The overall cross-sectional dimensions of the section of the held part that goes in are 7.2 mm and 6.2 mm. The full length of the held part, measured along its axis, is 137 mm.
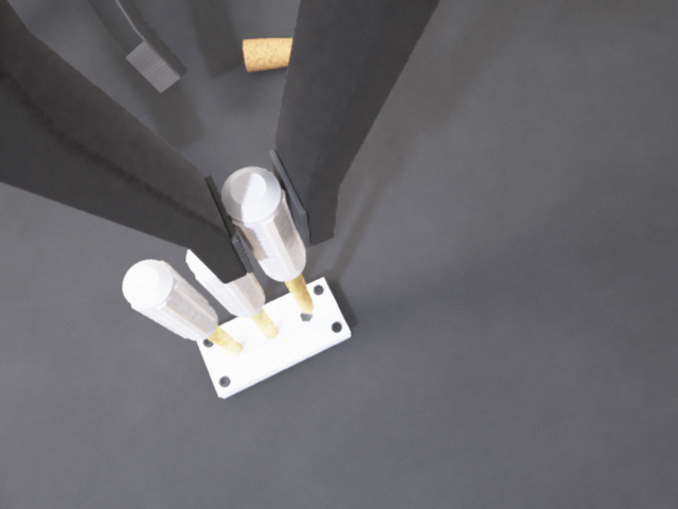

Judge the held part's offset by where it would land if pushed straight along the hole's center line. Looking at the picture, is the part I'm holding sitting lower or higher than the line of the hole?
lower
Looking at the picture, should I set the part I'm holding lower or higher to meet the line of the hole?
higher
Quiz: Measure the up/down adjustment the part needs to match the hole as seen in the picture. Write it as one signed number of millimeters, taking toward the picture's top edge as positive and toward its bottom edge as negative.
+1.3 mm
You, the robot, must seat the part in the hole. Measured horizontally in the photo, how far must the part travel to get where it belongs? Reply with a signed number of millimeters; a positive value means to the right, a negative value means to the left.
-2.7 mm
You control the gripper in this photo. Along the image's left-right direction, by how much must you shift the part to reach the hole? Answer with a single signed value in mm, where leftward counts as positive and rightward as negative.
+2.7 mm
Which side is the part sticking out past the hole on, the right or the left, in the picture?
right
